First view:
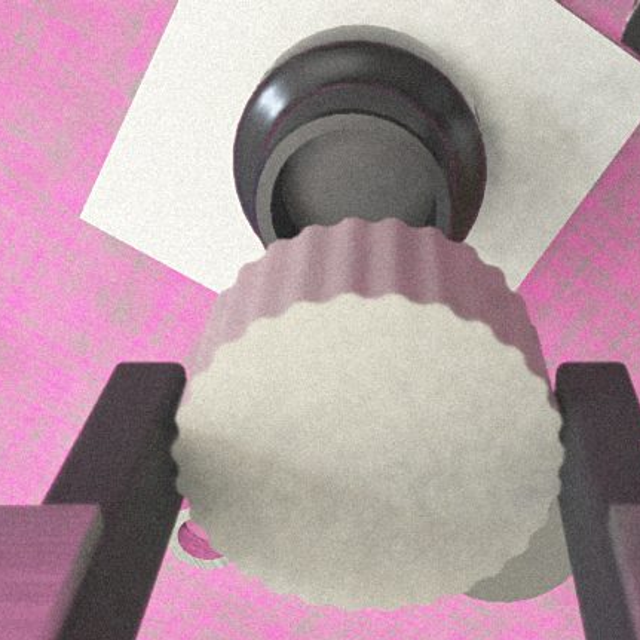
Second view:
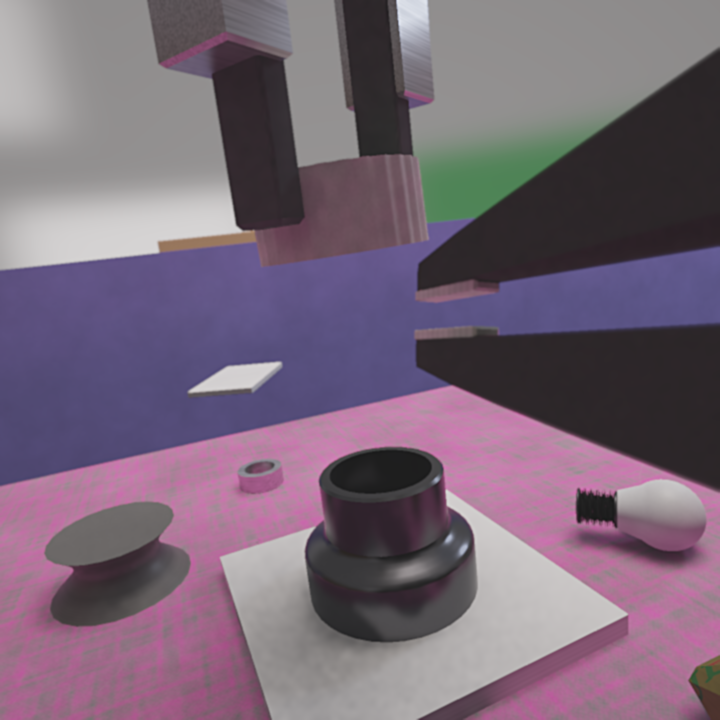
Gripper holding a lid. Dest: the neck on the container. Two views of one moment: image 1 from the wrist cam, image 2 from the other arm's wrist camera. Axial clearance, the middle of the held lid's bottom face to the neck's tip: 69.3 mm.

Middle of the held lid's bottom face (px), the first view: [372, 379]
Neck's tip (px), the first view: [353, 213]
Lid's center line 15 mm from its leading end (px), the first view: [370, 439]
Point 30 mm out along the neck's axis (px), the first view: [344, 273]
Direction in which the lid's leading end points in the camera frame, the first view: [-0.03, -0.57, 0.82]
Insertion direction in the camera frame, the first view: [0.00, -0.55, 0.84]
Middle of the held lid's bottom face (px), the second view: [344, 253]
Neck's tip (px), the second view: [380, 469]
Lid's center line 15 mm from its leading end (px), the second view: [336, 198]
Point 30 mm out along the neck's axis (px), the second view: [370, 380]
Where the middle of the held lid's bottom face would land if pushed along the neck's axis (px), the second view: [371, 478]
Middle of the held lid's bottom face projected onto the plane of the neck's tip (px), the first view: [385, 209]
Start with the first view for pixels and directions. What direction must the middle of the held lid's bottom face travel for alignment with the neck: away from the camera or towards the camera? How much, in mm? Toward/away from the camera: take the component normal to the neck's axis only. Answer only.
1.8 mm away
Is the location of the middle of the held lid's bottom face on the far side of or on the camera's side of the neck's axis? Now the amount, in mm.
1.8 mm to the camera's side
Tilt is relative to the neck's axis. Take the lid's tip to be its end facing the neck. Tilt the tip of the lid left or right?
Right
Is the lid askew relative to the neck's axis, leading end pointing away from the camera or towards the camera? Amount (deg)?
2° towards
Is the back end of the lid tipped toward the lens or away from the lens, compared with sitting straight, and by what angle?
Away from the lens, 2°
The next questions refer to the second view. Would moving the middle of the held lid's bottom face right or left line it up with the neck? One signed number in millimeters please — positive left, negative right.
-3.0
